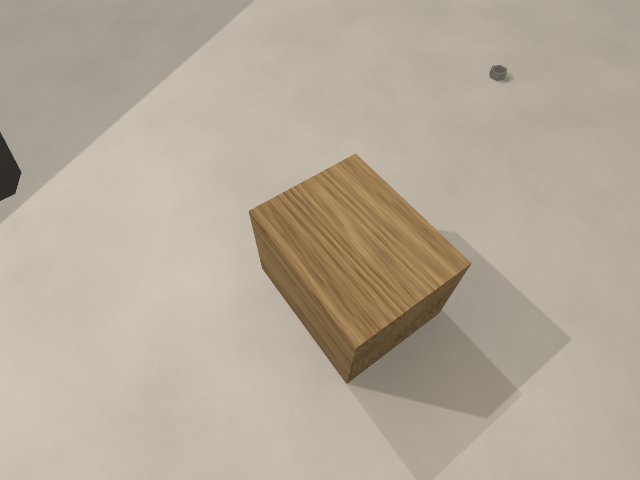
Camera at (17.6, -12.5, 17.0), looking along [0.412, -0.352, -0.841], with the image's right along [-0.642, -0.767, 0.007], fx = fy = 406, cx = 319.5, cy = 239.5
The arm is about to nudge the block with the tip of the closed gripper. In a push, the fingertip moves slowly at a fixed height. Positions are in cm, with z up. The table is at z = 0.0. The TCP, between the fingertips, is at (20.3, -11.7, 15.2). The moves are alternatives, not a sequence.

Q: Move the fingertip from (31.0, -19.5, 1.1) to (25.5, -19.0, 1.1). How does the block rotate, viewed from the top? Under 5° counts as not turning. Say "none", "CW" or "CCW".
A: none

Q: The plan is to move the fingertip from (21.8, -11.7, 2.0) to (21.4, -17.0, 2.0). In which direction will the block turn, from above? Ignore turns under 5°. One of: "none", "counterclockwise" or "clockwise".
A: counterclockwise

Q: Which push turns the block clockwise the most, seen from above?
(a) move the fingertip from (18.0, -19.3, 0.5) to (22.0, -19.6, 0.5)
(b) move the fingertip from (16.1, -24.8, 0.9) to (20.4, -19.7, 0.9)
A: (b)

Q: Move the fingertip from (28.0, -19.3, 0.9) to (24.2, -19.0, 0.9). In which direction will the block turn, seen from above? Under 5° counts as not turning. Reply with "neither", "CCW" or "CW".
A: neither
